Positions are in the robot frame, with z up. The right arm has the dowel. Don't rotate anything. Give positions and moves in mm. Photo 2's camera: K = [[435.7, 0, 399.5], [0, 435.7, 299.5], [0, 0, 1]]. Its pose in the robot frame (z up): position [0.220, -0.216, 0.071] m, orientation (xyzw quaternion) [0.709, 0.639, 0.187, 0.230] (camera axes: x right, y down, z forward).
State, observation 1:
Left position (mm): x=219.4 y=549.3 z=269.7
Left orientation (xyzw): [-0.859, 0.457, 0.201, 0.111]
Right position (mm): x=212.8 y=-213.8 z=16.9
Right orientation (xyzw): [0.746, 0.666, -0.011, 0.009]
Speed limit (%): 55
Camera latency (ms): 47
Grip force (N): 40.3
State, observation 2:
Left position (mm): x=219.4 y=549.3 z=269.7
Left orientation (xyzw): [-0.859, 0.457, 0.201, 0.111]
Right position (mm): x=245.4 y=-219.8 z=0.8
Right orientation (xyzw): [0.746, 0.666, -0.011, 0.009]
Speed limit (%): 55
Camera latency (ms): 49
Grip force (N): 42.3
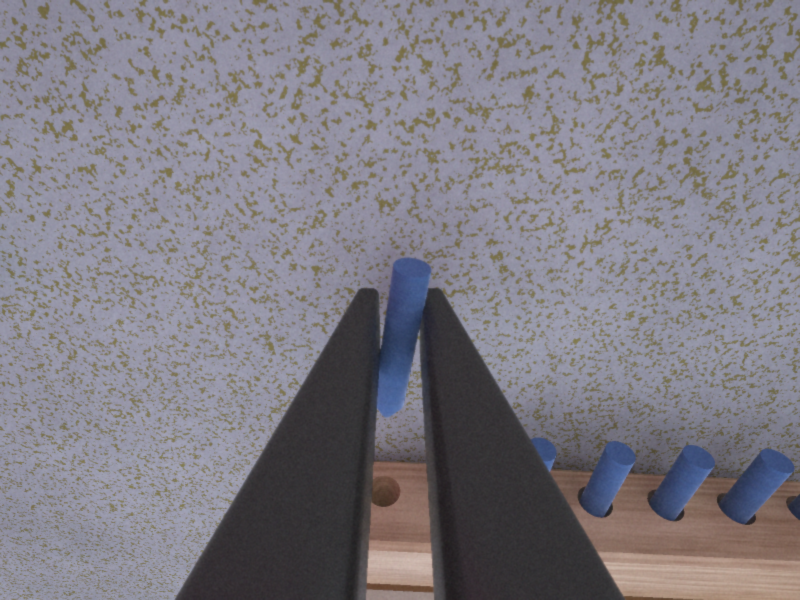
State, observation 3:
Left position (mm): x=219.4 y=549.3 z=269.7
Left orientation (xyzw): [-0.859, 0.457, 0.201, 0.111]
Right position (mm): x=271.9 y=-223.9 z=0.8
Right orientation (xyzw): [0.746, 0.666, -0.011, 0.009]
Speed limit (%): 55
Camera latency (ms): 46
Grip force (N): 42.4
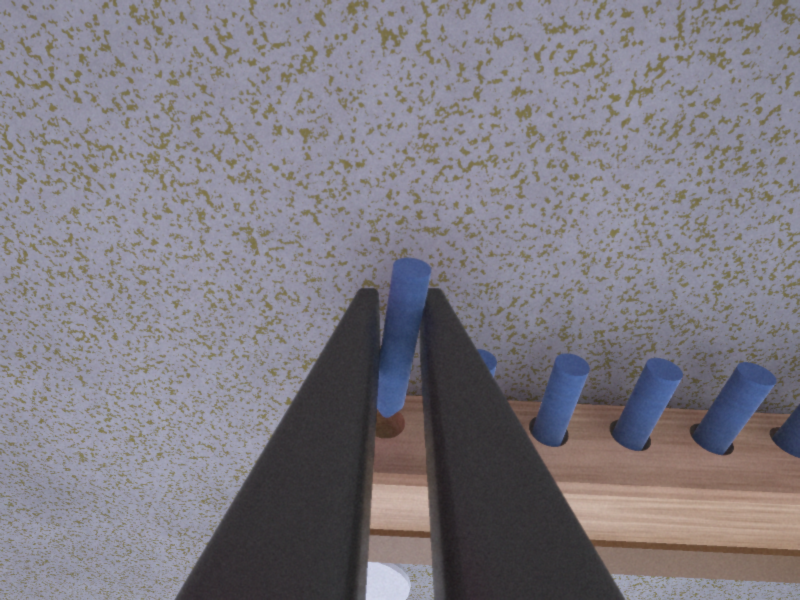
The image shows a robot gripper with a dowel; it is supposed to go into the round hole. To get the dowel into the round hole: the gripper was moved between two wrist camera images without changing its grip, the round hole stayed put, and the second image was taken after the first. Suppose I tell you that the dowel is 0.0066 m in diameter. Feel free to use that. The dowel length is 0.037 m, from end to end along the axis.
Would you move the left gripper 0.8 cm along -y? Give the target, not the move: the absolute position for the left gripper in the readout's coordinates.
x=219.4 y=541.3 z=269.7
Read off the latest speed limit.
55%
